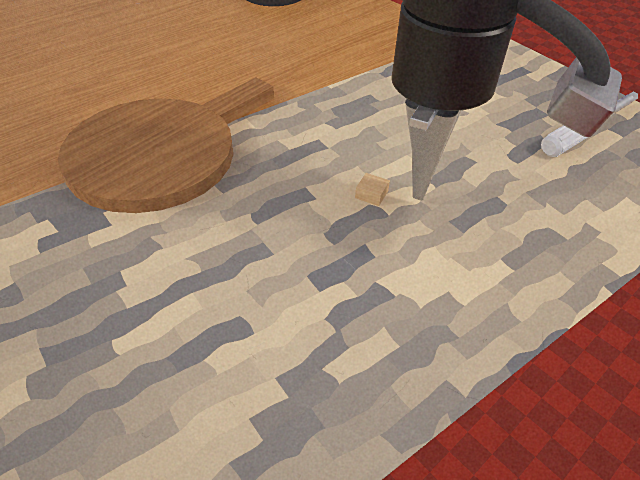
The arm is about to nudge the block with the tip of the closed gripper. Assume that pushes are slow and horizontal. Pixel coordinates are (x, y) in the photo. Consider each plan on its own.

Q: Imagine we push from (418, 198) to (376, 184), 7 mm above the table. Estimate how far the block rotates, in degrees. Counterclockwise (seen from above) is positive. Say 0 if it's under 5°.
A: 28

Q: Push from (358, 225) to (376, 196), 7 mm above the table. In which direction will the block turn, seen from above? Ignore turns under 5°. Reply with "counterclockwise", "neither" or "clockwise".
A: counterclockwise

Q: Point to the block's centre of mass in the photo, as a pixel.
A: (372, 189)
